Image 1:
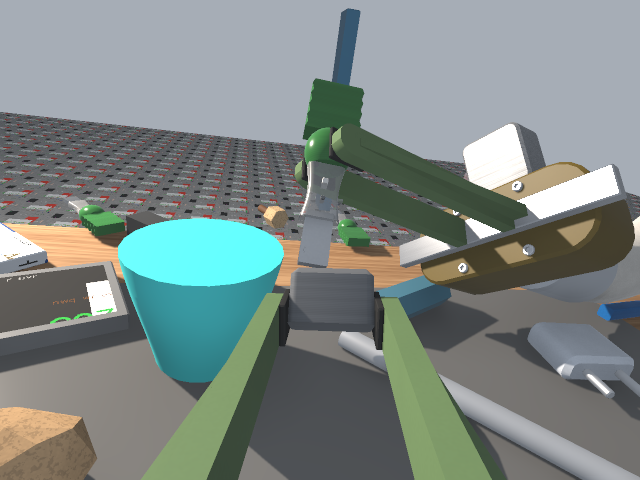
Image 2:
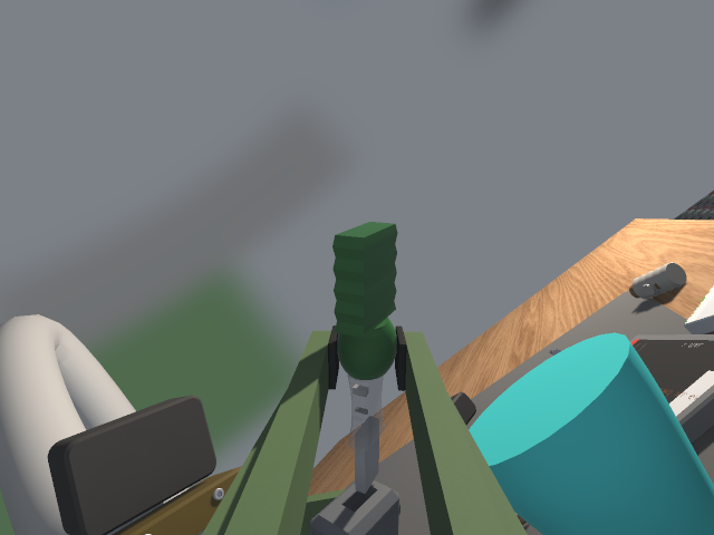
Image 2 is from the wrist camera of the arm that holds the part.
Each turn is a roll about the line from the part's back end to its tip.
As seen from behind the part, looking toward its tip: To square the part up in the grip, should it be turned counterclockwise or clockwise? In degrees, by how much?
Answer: 26° counterclockwise

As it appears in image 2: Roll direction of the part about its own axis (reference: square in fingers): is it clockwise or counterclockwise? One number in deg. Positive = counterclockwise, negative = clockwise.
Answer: -26
